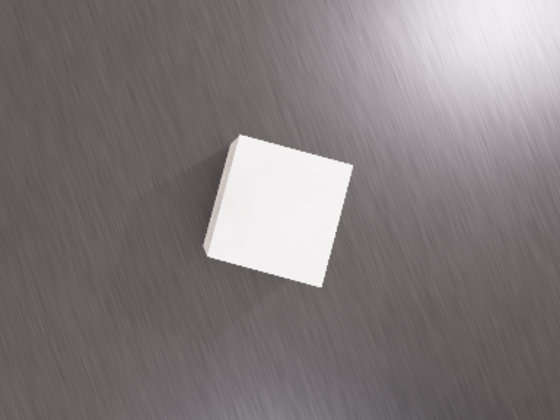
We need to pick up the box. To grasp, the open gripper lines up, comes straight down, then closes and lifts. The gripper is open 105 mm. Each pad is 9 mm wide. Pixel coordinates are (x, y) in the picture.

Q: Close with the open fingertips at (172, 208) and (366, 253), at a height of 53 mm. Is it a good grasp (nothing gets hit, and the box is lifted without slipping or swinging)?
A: Yes.
